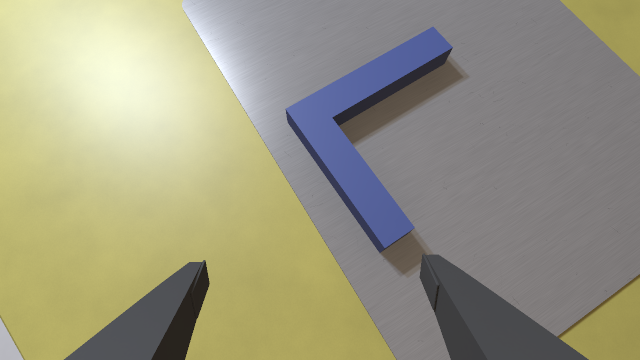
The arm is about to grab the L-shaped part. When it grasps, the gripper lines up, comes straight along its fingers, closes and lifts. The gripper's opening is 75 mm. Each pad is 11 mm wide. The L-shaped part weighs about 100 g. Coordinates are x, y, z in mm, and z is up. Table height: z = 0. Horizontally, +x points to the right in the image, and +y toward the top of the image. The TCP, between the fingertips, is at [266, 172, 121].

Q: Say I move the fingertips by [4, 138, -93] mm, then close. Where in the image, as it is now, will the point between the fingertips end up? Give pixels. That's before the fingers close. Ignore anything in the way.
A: [321, 86]

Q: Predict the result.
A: The fingers miss it, and close on air.

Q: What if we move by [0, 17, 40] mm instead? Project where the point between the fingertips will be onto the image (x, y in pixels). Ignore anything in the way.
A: [314, 186]

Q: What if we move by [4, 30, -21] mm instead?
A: [325, 203]

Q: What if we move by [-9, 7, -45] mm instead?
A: [296, 265]

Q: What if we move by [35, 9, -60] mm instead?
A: [384, 264]

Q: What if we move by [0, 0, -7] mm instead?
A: [314, 271]

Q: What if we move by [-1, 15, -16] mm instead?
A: [312, 236]

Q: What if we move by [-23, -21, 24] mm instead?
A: [231, 337]
